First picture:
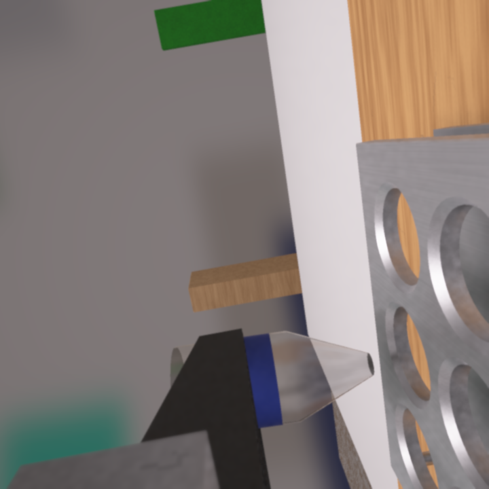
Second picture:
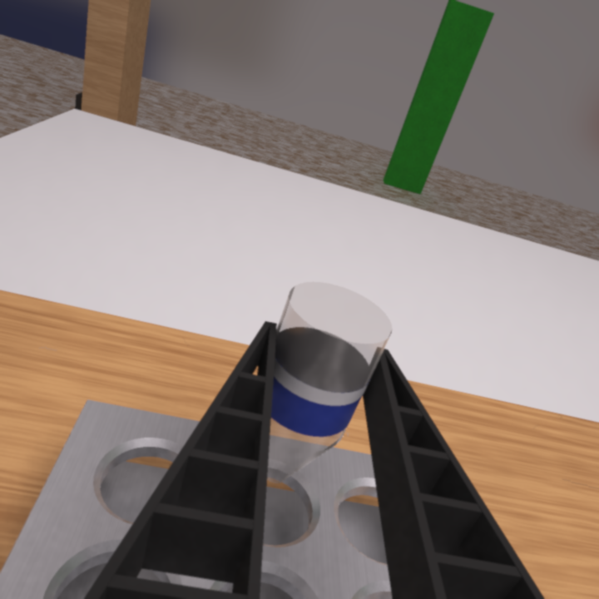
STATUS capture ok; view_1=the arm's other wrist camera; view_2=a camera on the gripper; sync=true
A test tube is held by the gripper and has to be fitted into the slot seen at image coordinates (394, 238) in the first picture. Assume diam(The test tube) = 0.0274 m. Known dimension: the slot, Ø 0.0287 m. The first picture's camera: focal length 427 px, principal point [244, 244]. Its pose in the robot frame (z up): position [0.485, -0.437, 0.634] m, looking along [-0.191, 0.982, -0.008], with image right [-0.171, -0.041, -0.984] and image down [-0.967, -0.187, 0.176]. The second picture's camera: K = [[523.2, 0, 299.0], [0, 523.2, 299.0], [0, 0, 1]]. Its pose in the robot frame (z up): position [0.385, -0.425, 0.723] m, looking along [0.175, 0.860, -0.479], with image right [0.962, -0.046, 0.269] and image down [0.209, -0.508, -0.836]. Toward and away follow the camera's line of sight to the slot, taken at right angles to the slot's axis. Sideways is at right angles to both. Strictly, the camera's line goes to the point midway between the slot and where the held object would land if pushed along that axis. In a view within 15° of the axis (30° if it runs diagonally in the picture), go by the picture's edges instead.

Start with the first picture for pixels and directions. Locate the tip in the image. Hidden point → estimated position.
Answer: [370, 364]
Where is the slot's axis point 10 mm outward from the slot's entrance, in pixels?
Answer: [360, 244]
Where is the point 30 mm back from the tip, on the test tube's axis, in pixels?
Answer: [275, 377]
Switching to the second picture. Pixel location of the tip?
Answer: [274, 473]
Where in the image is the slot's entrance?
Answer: [382, 518]
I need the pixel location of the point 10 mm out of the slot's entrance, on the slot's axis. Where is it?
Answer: [393, 498]
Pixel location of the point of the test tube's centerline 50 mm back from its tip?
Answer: [327, 342]
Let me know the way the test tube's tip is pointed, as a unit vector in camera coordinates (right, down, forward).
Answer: [-0.30, 0.84, 0.46]
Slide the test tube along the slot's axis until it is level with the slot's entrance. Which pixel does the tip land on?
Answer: [265, 497]
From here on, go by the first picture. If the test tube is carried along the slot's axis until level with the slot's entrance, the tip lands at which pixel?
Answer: [405, 357]
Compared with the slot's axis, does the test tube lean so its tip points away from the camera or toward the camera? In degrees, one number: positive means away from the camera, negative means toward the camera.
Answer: 0
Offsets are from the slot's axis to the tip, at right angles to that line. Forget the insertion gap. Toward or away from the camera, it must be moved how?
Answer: Toward the camera
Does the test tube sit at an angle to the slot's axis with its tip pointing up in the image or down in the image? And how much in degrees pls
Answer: down, 2°
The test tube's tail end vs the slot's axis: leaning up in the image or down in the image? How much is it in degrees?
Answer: up, 2°
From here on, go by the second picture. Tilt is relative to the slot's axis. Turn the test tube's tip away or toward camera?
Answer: away
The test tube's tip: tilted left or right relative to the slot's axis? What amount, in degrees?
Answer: left, 1°
